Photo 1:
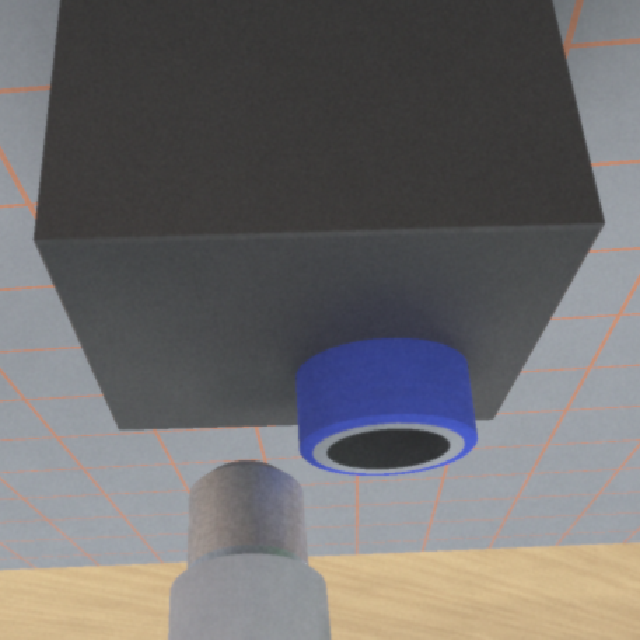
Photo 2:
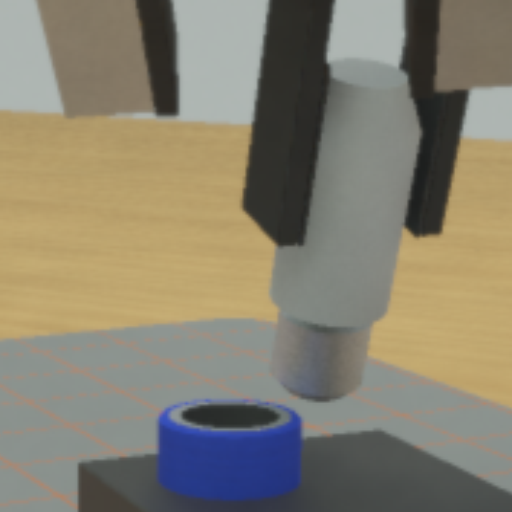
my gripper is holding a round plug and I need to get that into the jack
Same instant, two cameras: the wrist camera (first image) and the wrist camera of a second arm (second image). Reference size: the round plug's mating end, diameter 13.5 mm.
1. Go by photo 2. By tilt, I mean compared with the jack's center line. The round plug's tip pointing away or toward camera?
away
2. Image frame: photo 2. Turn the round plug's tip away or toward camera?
toward
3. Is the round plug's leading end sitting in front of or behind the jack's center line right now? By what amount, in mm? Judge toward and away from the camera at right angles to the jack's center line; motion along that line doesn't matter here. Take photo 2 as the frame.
13.0 mm behind
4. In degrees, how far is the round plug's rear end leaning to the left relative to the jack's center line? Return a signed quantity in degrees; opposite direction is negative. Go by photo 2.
-6
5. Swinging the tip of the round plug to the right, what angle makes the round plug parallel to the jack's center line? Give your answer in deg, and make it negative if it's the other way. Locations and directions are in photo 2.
6
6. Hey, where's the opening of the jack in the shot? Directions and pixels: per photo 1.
[388, 449]
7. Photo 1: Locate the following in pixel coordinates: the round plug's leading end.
[245, 482]
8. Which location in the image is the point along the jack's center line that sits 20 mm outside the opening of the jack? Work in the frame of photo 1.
[404, 634]
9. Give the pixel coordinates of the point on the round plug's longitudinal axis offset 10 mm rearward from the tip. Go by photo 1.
[247, 559]
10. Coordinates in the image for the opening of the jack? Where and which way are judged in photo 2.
[230, 415]
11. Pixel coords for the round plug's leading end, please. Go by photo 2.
[314, 385]
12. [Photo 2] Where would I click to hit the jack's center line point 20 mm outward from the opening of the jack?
[233, 273]
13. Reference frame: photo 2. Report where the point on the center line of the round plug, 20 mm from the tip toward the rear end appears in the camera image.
[335, 260]
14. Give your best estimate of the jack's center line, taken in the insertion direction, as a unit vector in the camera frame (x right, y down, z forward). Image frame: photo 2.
[-0.01, 0.95, 0.33]
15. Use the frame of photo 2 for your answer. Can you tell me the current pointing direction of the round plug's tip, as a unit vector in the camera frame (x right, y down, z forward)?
[-0.10, 0.82, 0.56]
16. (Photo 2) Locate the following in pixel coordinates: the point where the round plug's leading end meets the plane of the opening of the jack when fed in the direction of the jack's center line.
[313, 395]
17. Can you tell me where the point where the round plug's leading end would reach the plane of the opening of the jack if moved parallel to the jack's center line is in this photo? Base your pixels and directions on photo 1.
[245, 471]
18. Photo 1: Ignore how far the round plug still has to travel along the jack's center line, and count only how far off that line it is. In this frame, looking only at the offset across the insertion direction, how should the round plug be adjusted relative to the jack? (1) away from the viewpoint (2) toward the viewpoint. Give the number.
2
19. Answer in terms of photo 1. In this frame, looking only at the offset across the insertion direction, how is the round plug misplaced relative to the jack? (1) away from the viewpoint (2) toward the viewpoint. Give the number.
1
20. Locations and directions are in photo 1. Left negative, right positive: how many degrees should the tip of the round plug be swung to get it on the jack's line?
2°
